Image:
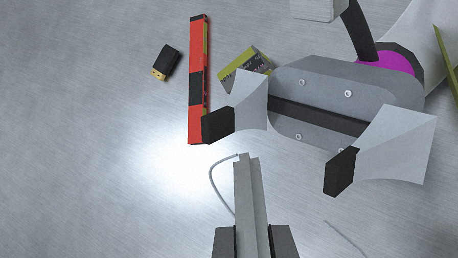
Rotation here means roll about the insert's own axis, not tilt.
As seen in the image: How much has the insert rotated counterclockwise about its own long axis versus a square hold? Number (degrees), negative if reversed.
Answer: 12

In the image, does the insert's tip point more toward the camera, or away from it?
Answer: away

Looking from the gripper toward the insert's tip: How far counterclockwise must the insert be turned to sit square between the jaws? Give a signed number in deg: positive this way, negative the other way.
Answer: -12
